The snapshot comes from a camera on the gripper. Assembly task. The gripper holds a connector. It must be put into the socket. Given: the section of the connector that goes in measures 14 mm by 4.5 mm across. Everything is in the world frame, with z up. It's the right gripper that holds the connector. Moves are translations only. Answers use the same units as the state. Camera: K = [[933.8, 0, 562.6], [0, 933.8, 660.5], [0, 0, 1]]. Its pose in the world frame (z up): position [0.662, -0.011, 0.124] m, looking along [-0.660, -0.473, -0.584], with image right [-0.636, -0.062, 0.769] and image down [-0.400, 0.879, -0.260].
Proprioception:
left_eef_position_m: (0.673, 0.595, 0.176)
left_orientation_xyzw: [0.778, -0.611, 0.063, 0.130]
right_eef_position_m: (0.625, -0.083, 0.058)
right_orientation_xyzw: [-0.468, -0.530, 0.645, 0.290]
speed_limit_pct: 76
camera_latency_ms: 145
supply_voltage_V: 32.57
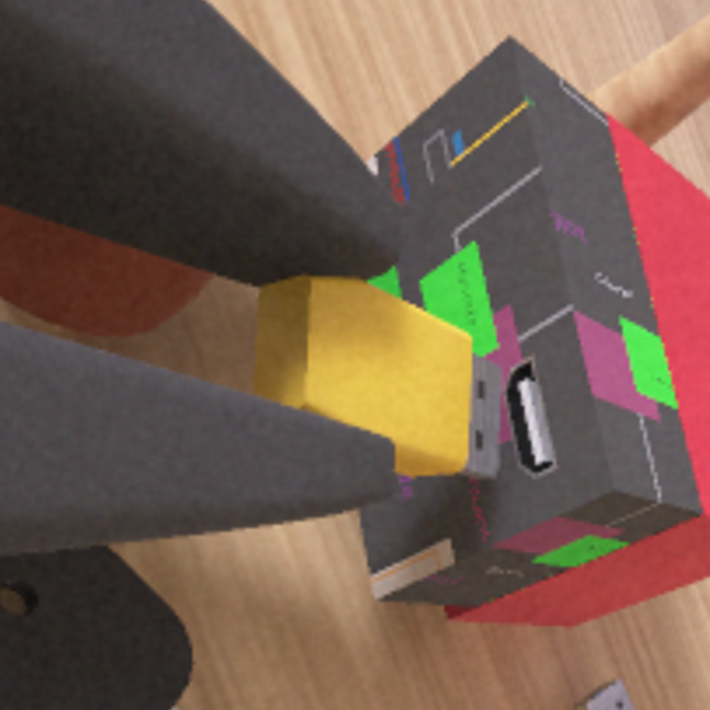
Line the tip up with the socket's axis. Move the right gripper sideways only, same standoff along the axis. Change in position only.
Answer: (0.000, 0.000, 0.004)
